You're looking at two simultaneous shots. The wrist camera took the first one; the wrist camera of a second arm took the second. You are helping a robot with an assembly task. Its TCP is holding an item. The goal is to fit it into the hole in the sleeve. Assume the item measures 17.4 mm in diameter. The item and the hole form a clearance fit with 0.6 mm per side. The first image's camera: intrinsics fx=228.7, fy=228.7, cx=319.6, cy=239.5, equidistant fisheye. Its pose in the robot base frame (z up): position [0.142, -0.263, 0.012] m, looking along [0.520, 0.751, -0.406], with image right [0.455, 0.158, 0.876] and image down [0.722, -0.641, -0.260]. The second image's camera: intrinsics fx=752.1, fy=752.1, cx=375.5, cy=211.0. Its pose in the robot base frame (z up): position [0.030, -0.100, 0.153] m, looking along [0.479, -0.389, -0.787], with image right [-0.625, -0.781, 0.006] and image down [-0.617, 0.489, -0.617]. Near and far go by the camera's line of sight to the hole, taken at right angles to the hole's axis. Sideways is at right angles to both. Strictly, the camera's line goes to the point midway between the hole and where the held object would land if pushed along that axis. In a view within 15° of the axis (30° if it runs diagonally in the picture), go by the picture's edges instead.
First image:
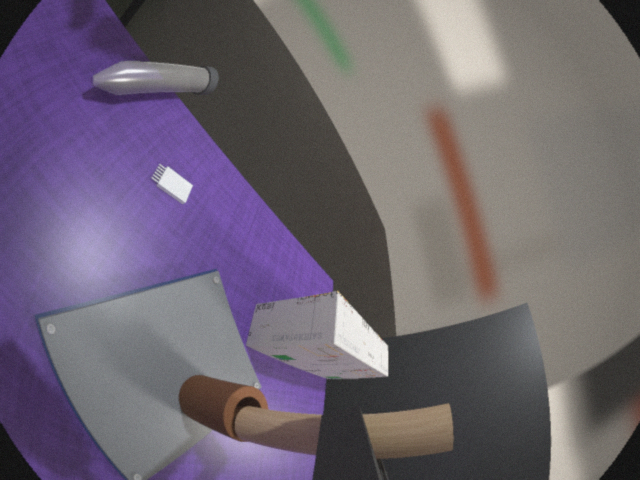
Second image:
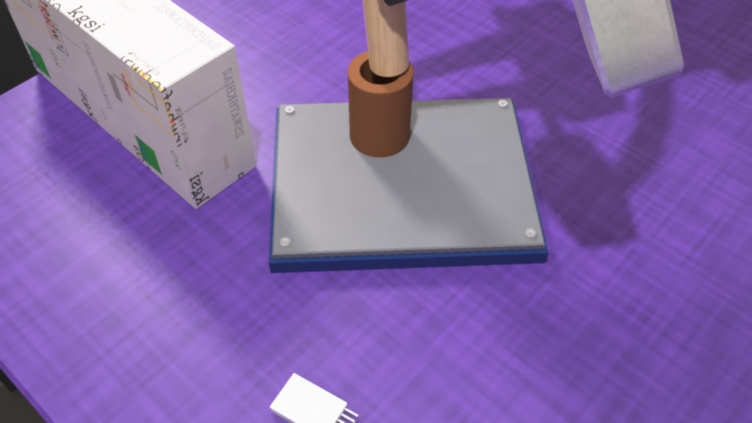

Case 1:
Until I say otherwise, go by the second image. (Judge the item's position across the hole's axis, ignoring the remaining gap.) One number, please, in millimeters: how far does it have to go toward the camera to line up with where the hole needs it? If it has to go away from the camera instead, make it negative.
+2.4 mm
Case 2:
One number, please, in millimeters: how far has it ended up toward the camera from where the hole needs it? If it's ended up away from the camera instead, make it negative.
-2.4 mm
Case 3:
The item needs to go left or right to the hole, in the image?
Left
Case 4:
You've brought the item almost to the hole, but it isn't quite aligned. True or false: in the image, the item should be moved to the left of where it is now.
True
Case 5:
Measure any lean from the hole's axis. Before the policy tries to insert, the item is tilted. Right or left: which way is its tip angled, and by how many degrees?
Right, 4.8 degrees
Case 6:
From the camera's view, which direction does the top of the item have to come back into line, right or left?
Right
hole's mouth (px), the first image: x=248, y=414
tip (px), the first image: x=248, y=423
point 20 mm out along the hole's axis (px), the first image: x=283, y=423
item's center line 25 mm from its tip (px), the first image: x=296, y=432
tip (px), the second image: x=389, y=63
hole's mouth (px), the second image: x=380, y=70
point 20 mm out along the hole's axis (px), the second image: x=381, y=33
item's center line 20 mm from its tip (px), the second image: x=386, y=26
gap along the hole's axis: 2.0 mm
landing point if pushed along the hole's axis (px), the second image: x=389, y=66
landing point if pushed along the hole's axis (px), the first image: x=245, y=422
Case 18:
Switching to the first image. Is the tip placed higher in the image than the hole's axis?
no
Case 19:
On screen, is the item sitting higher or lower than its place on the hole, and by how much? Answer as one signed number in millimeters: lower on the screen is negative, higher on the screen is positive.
-4.4 mm
